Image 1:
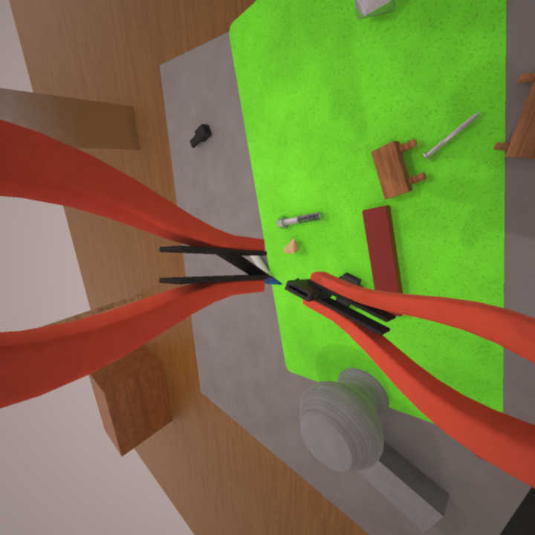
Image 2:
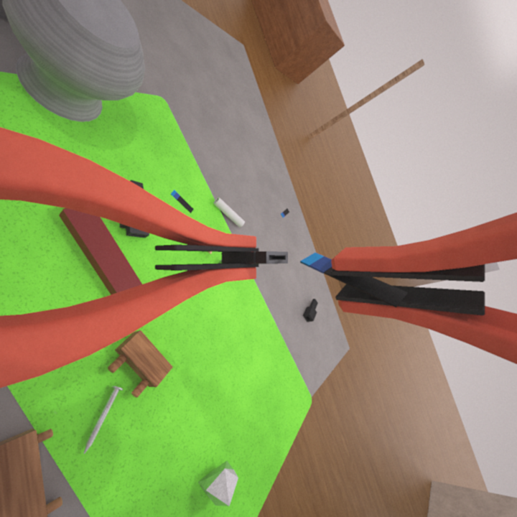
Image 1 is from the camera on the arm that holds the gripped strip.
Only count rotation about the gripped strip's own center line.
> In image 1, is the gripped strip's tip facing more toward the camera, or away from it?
Away
